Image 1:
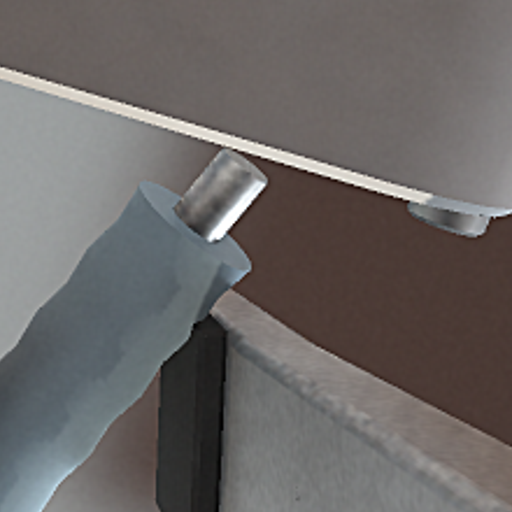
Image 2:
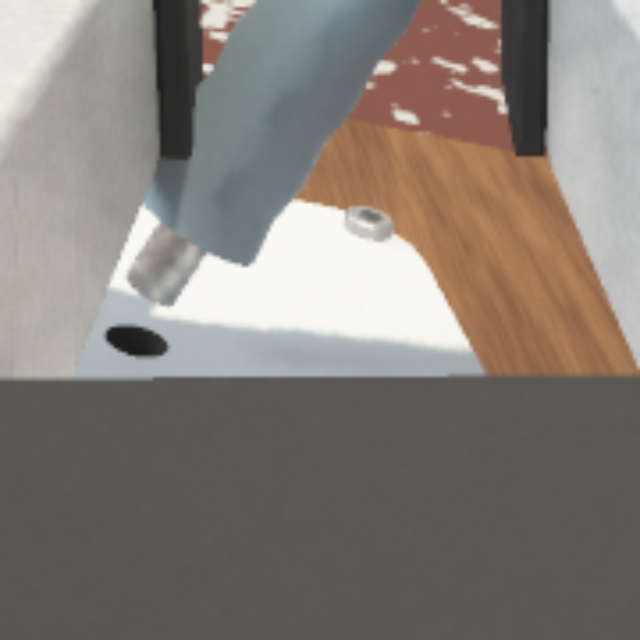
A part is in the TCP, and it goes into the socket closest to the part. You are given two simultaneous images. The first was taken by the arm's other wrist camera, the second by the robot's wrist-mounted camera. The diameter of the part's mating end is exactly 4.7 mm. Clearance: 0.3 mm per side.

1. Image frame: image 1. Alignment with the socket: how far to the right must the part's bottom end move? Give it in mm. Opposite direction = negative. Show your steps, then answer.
Leading end at (246, 164), socket at (262, 105)
Gap along the axis ≈ 5.0 mm
Pushed straight in, it lands at (265, 107)
Its miss has a component of 3.7 px to the right
Scale that way ≈ 12.35 px/mm
Offset = 3.7 / 12.35 = 0.3 mm
Answer: -0.3

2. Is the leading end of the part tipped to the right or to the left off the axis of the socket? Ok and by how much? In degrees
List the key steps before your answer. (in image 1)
Leading end at (246, 164)
30 mm back along its center line: (34, 418)
If it were straight, that would be at (136, 478)
The difference has a component of 116.2 px to the left
At about 11.25 px/mm, that's 116.2 / 11.25 = 10.3 mm
Its back end leans asin(10.3 / 30) = 20° that way, so its leading end points to the right
Answer: right, 20 degrees

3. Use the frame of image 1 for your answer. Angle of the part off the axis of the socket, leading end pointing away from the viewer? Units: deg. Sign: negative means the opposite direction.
-1

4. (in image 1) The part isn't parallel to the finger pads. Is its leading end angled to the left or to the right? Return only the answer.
right
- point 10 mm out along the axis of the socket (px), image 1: (223, 216)
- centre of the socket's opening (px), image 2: (136, 341)
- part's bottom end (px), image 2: (148, 290)
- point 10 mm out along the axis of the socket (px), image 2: (164, 230)
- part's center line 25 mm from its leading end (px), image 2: (315, 34)
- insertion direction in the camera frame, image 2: [-0.24, 0.95, 0.21]
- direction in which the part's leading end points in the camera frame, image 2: [-0.54, 0.84, 0.07]
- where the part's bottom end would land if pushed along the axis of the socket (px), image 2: (135, 345)

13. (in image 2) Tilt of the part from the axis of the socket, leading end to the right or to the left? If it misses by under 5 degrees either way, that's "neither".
left

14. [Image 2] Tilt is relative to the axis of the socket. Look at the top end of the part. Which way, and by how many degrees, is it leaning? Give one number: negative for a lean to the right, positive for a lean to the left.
-19°
